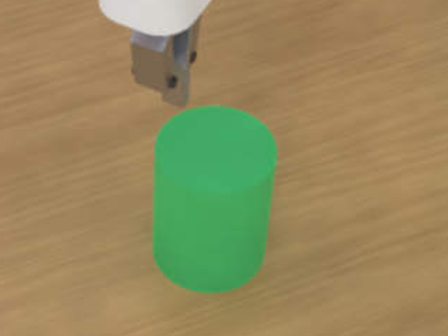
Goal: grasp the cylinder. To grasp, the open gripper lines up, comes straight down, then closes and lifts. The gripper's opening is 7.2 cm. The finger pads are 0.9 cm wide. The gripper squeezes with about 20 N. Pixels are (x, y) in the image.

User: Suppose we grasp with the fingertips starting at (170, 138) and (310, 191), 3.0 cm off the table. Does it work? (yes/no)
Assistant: no
